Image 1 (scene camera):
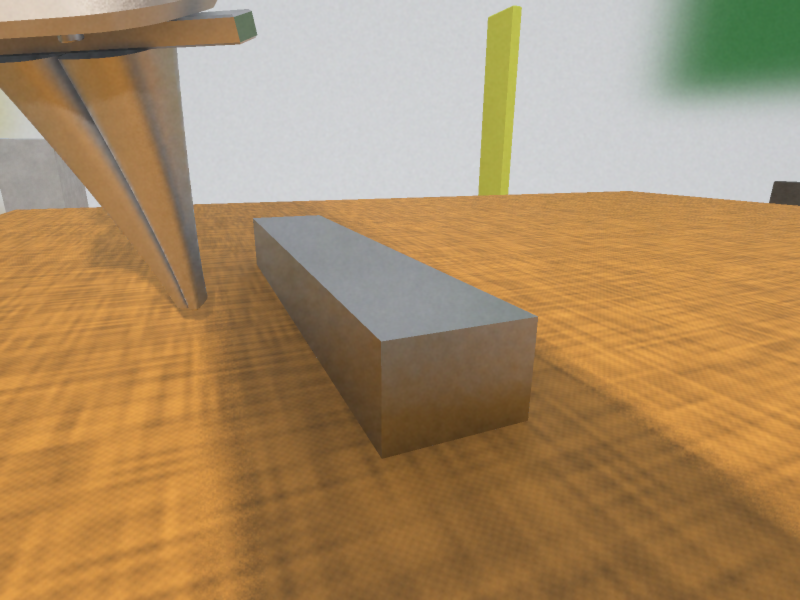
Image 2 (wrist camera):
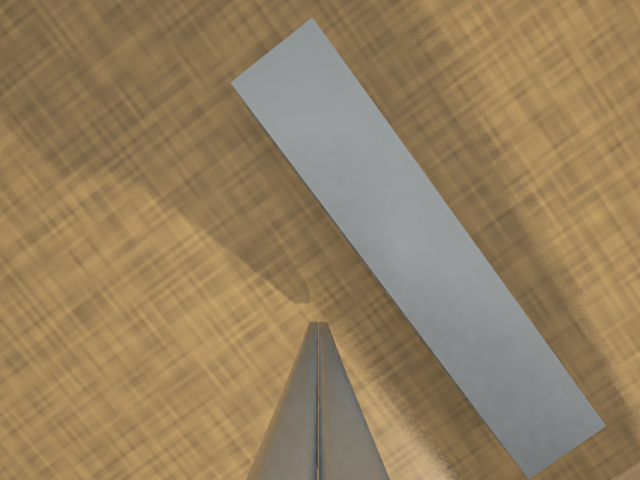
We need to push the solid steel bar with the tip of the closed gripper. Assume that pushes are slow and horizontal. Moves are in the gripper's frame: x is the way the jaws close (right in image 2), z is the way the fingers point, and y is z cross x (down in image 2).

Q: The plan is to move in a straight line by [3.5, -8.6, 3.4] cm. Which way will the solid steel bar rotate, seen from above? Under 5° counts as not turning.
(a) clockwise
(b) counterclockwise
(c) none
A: a

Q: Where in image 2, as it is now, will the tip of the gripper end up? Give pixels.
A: [397, 122]
